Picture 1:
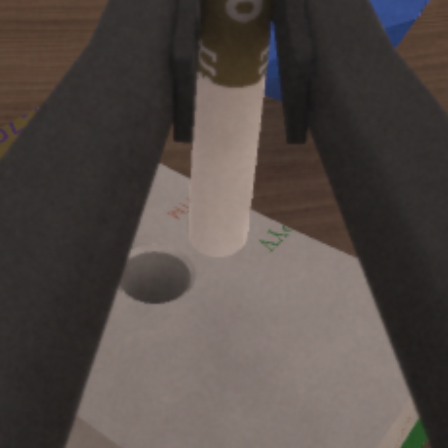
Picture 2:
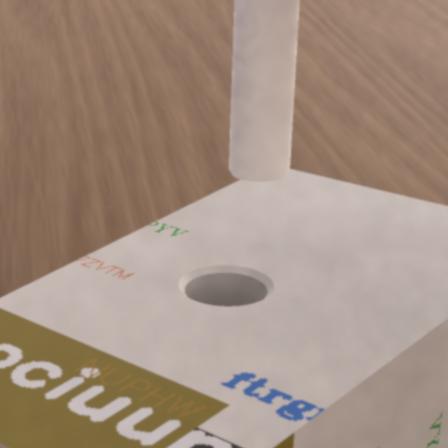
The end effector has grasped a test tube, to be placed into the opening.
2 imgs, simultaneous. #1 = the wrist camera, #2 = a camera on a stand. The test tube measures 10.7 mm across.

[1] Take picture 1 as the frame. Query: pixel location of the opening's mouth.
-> (154,273)
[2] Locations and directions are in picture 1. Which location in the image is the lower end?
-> (217,238)
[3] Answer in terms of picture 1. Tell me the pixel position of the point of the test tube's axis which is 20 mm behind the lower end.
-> (224,156)
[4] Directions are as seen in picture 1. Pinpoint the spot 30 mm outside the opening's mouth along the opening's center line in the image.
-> (149,163)
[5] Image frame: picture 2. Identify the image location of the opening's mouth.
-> (225,285)
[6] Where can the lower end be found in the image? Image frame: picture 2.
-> (258,173)
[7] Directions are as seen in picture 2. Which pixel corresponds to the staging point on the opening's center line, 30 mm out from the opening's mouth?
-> (230,125)
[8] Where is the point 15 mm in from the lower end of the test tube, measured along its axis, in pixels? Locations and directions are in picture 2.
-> (262,92)
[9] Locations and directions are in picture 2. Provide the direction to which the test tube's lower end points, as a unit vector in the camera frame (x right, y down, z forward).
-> [0.07, 0.91, 0.42]
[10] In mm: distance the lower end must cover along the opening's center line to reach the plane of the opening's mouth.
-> 17 mm
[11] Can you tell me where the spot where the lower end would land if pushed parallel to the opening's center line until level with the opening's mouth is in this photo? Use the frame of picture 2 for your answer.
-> (255,256)
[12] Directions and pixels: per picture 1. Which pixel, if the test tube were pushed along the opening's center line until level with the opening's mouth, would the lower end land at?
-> (215,295)
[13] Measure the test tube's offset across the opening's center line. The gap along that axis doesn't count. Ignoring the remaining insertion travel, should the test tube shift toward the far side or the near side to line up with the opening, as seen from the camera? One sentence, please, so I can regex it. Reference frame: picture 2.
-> It should shift toward the near side.
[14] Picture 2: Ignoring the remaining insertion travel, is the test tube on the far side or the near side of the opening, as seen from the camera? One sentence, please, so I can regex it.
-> It is on the far side.
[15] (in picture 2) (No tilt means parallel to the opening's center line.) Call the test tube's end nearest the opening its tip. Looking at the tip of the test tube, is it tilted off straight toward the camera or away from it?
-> Toward
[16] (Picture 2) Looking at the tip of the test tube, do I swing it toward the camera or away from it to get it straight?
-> Away
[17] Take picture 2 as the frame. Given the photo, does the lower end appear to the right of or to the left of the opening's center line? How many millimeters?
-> 5 mm right
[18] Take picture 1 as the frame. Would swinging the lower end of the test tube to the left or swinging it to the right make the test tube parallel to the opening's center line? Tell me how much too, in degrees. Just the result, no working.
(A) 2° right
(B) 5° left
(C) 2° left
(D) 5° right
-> A
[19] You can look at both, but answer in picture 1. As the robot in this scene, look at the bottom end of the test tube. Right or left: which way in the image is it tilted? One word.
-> left
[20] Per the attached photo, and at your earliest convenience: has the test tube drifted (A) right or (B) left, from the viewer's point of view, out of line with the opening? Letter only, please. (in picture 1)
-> A
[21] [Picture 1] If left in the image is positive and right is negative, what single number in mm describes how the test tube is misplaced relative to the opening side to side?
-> -12 mm
